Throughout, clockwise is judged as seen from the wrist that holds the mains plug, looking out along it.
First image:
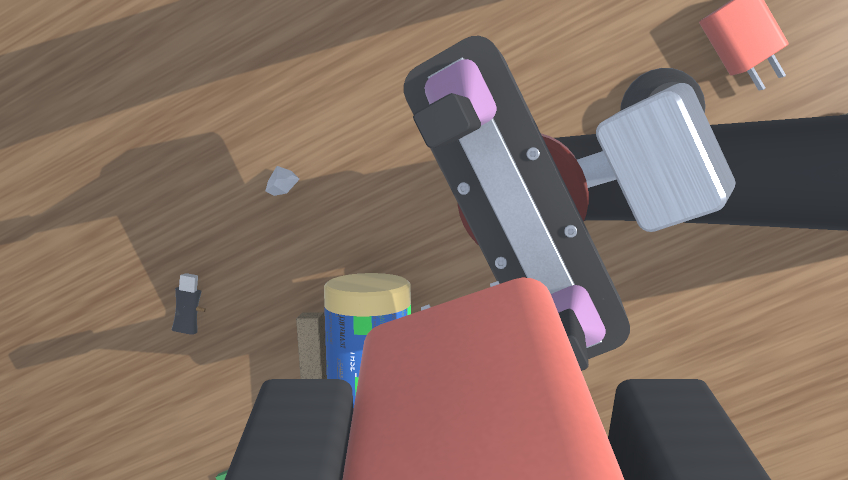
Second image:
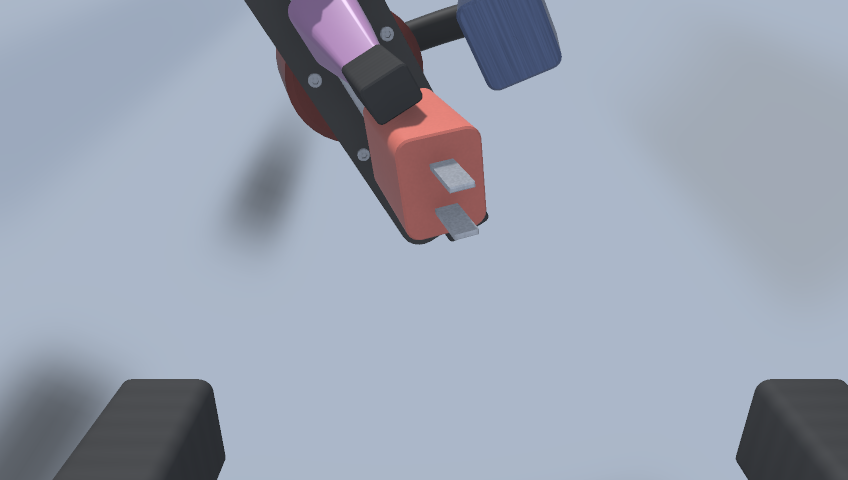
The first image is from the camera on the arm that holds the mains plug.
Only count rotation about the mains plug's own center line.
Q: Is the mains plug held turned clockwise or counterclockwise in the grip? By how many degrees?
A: Counterclockwise, 21 deg
